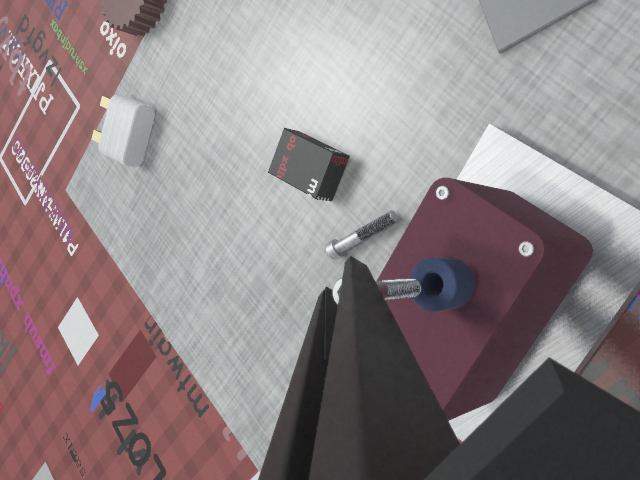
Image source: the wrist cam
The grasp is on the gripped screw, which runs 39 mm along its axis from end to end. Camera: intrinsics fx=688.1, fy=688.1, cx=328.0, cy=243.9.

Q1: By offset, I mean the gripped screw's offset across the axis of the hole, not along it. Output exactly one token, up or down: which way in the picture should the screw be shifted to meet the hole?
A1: up

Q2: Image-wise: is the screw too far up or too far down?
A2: Too far down

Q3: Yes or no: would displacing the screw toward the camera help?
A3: Yes

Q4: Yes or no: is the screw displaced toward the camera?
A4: No

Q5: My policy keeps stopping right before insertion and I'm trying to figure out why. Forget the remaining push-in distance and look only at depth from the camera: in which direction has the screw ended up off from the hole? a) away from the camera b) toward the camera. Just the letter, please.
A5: a
